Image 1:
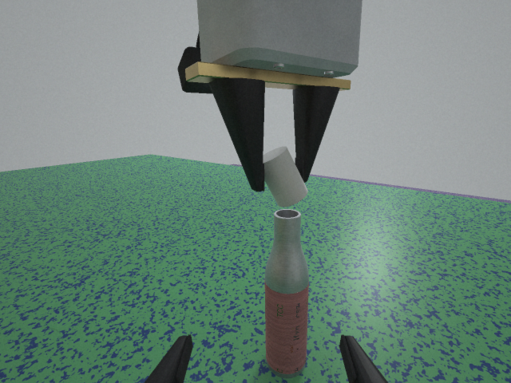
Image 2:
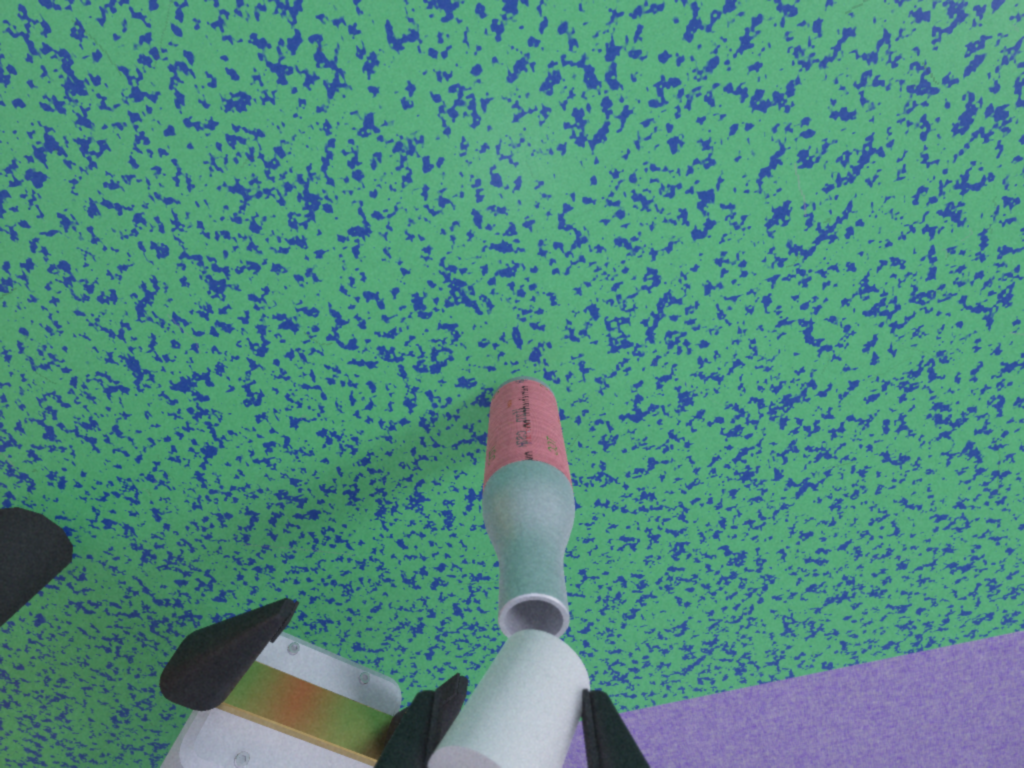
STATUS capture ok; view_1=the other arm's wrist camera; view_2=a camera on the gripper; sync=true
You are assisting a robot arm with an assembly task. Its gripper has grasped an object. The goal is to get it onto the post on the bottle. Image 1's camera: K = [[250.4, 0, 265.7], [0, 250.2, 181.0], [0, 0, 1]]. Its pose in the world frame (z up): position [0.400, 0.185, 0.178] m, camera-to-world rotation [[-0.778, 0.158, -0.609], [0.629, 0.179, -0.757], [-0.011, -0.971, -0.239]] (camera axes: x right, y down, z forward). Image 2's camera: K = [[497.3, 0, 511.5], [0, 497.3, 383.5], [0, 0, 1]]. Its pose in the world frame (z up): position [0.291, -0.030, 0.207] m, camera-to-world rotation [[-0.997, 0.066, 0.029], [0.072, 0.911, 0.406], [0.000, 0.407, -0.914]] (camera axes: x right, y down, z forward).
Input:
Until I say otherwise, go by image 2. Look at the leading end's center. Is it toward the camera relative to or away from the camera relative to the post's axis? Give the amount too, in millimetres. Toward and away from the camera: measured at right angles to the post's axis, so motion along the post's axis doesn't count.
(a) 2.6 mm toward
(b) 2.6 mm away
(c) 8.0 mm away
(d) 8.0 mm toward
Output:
b
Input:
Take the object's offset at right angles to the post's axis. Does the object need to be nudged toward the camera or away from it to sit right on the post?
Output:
Toward it
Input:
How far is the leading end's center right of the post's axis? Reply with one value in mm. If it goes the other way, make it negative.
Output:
1.9
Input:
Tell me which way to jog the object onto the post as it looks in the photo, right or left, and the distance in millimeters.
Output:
Left, 1.9 millimeters
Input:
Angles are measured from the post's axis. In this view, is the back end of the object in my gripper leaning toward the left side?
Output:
Yes
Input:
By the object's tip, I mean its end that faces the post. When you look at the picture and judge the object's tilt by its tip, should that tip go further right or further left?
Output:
The tip should go further left.
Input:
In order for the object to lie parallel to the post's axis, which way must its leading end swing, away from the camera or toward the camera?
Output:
toward
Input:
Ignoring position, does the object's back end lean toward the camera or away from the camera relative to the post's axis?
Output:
toward
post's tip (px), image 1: (287, 213)
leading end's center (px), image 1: (292, 197)
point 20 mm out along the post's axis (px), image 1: (287, 183)
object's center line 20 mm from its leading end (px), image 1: (278, 170)
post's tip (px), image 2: (533, 621)
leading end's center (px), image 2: (544, 671)
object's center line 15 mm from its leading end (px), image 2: (517, 724)
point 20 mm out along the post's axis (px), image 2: (537, 701)
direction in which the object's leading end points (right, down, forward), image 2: [0.42, -0.21, 0.88]
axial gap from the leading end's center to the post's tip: 11.3 mm
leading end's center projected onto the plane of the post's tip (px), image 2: (541, 628)
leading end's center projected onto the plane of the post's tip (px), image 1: (292, 213)
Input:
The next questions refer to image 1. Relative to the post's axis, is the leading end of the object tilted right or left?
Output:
right
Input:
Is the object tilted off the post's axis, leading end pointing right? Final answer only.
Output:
yes
